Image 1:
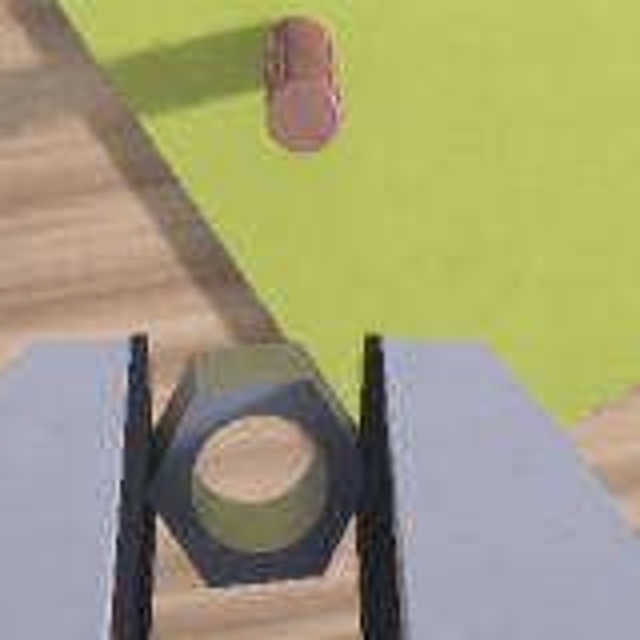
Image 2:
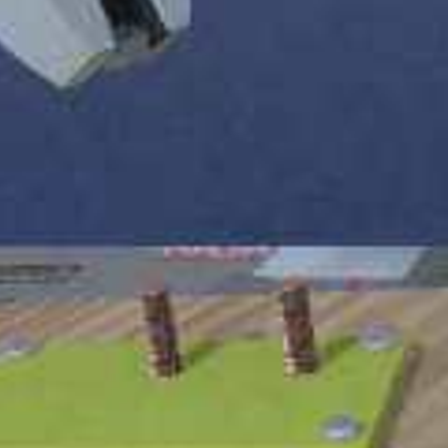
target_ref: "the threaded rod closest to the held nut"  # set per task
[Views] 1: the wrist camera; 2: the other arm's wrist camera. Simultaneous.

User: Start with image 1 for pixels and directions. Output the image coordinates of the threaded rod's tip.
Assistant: (303, 118)
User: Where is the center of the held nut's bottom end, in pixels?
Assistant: (252, 437)
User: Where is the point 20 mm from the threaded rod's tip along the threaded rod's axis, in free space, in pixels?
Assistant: (312, 221)
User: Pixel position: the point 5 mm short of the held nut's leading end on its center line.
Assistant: (259, 483)
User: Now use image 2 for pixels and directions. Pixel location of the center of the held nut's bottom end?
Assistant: (124, 59)
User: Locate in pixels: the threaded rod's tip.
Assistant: (152, 286)
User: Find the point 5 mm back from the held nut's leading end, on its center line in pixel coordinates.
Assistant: (118, 34)
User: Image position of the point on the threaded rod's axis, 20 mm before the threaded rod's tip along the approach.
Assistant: (134, 189)
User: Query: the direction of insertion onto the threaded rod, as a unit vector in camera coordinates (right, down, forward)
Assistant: [0.15, 0.93, 0.34]
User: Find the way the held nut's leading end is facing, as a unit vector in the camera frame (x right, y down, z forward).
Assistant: [0.16, 0.88, 0.45]
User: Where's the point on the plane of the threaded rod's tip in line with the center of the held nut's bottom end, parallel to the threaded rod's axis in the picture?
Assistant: (163, 278)
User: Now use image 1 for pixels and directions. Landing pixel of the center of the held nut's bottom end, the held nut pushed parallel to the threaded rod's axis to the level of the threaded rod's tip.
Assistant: (253, 137)
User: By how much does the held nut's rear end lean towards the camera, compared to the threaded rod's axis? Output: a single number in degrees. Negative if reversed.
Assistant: 5
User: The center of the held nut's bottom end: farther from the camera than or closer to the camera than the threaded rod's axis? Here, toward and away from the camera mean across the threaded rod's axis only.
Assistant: Farther
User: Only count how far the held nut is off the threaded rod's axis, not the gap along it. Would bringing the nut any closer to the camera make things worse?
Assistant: No
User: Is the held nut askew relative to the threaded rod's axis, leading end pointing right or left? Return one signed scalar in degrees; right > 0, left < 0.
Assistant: -5
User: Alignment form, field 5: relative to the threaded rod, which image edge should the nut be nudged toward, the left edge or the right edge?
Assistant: Right edge
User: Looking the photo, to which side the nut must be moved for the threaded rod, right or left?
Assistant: Right
